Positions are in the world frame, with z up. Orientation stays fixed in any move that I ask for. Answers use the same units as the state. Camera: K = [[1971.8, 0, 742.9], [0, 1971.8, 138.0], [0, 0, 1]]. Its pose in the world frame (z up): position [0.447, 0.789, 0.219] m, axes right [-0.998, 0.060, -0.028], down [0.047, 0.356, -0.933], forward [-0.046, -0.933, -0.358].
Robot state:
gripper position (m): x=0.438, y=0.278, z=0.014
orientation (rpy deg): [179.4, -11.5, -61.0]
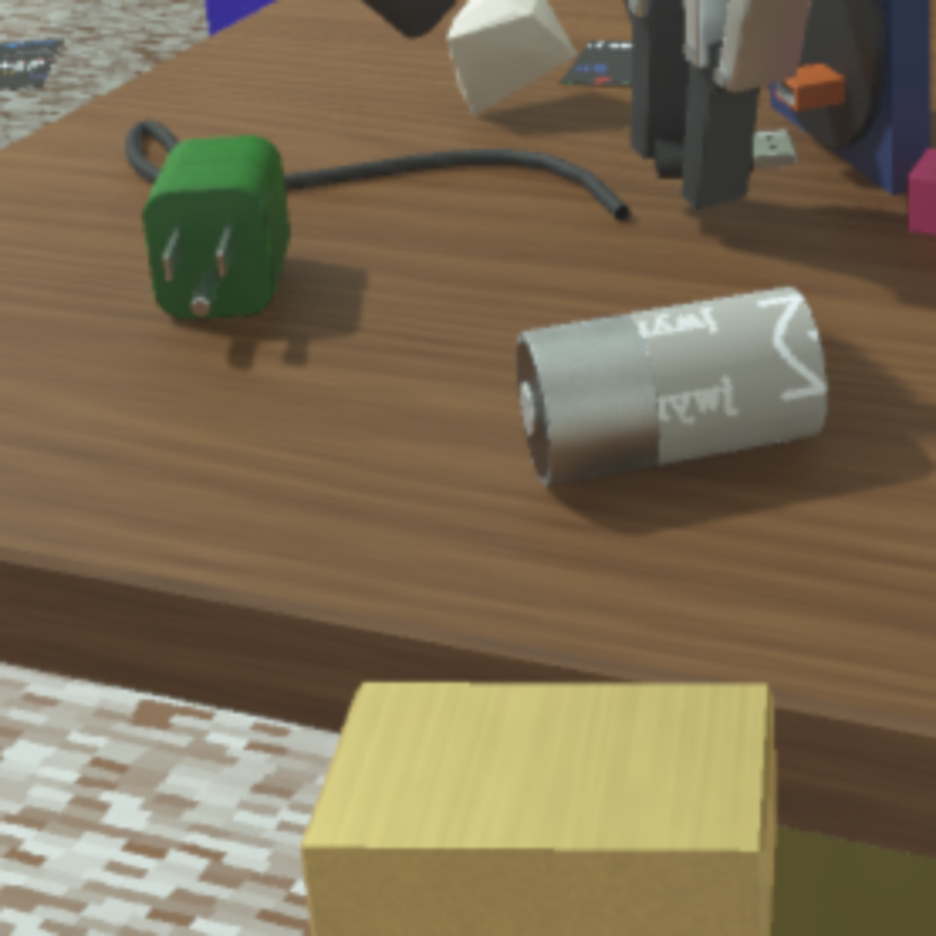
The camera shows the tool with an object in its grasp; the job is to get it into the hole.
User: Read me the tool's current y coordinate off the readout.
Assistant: 0.278 m
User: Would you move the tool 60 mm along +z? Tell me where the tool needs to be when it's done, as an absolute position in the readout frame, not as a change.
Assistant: x=0.438, y=0.278, z=0.074
